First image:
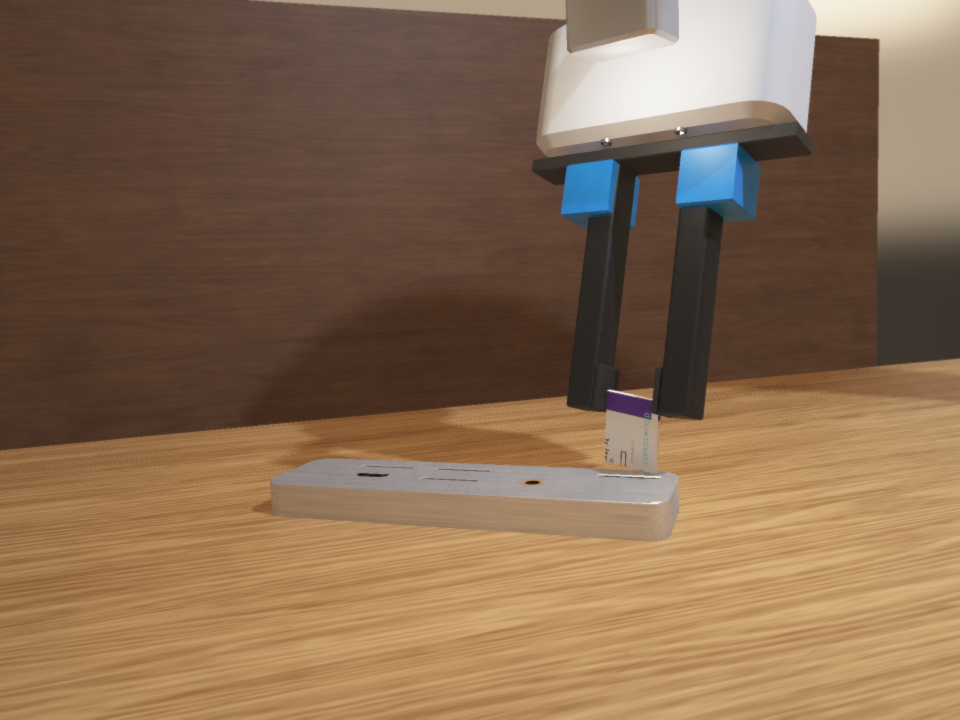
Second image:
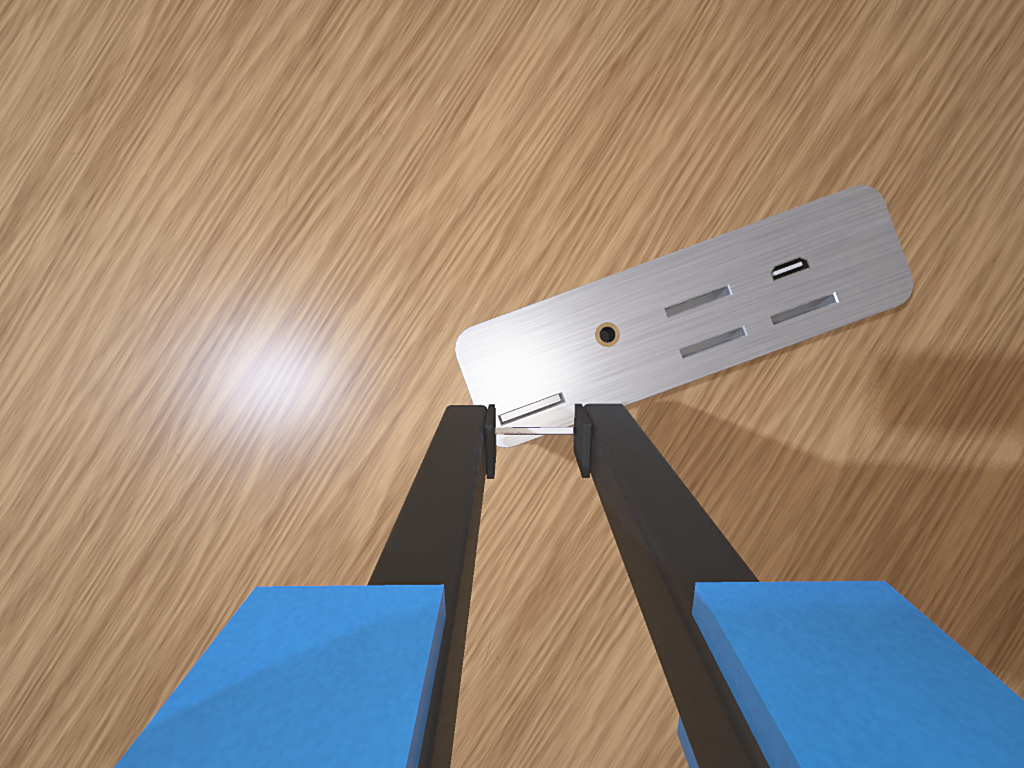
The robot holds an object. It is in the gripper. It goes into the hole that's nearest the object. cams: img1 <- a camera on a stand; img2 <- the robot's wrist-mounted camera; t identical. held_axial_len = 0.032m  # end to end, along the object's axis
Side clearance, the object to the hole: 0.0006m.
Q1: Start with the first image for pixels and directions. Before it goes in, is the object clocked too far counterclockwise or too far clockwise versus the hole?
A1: clockwise
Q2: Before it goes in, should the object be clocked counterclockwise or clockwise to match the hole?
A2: counterclockwise
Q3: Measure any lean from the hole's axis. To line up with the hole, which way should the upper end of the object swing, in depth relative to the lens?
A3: Away from the lens
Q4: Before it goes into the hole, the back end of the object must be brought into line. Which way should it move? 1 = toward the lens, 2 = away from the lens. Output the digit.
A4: 2
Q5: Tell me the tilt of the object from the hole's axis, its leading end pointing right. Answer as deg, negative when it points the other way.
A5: -3
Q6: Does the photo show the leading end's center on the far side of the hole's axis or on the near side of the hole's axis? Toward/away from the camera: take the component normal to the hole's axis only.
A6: Far side
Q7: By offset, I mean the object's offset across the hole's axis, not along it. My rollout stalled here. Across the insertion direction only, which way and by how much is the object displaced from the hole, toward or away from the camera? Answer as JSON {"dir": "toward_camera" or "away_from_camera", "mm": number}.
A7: {"dir": "away_from_camera", "mm": 9}
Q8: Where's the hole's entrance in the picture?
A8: (628, 476)
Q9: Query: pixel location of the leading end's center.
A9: (630, 466)
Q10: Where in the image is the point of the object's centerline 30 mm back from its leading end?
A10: (633, 400)
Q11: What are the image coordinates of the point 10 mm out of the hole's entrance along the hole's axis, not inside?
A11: (627, 452)
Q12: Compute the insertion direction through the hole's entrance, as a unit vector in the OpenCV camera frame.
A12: [0.04, 0.99, 0.11]
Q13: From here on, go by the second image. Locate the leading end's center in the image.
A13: (541, 432)
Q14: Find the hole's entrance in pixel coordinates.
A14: (531, 408)
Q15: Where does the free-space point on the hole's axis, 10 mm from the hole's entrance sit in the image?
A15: (532, 410)
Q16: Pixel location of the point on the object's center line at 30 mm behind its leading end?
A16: (534, 430)
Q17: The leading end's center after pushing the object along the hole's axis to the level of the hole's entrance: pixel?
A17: (541, 431)
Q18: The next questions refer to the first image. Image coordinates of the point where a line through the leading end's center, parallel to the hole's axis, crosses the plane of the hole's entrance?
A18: (630, 470)
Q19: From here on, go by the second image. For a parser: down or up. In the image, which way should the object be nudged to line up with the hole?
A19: up
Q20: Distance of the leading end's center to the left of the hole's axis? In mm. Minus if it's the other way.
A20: -4
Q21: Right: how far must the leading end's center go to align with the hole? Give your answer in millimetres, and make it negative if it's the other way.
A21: -4
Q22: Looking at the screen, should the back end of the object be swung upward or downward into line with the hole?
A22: downward
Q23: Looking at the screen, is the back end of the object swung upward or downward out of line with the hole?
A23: upward
